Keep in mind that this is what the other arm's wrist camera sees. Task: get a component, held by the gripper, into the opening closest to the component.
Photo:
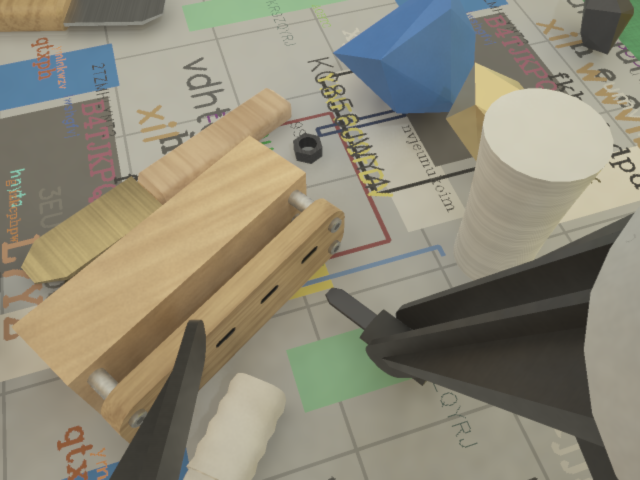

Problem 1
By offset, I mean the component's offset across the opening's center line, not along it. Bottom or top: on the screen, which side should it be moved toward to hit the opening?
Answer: top

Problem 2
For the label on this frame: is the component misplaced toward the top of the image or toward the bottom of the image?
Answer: Bottom

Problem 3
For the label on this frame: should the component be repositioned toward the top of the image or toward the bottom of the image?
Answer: Top

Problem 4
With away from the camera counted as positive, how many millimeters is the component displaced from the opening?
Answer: 1.6 mm

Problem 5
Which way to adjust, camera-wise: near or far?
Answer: Near.

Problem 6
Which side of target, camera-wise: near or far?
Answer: Far.
